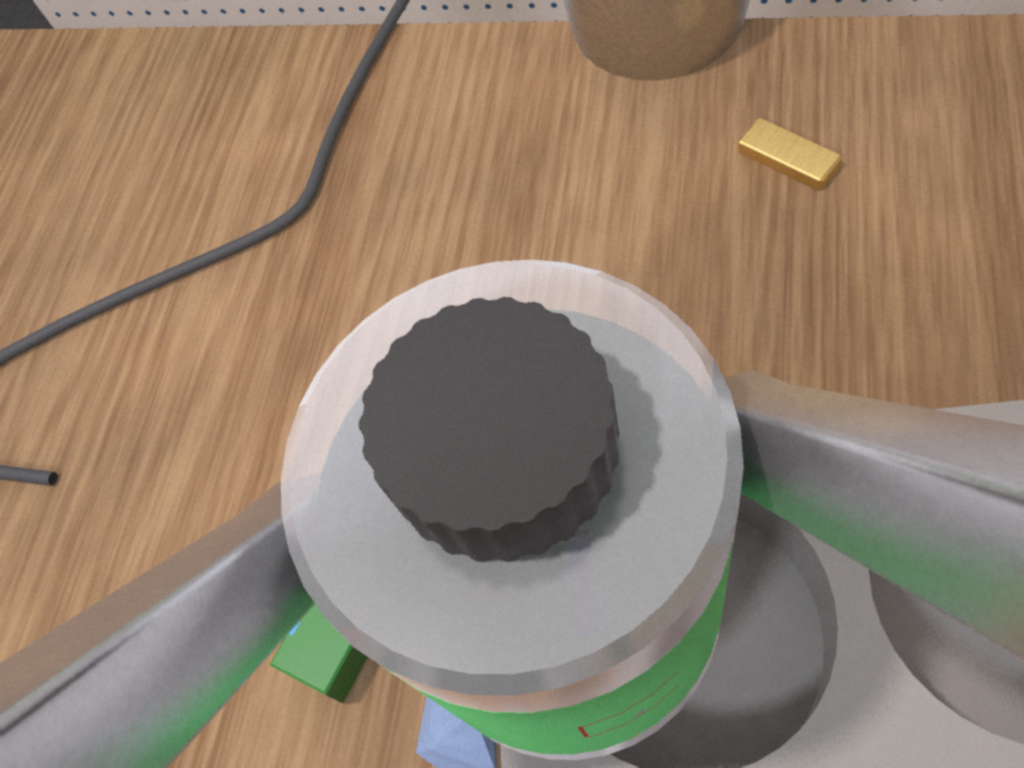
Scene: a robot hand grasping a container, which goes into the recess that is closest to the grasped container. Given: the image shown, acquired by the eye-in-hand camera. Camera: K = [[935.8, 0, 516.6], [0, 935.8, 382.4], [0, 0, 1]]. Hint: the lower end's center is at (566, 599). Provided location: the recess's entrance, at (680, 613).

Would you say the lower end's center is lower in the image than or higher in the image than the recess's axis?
Higher

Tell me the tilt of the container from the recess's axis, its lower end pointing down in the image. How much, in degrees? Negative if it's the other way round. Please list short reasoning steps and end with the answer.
Lower end at (566, 599)
50 mm back along its center line: (531, 517)
If it were straight, that would be at (531, 517)
The difference has a component of 0.0 px up in the image
At about 6.25 px/mm, that's 0.0 / 6.25 = 0.0 mm
Its top leans asin(0.0 / 50) = 0° that way
Final answer: 0
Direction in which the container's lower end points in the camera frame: [0.15, 0.45, 0.88]

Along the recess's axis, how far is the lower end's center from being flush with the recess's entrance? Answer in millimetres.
Can't tell exactly from nearly end-on: about 0 to 21 mm. A look from the side would settle it.
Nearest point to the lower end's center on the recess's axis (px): (680, 603)
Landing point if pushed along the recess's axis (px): (571, 609)
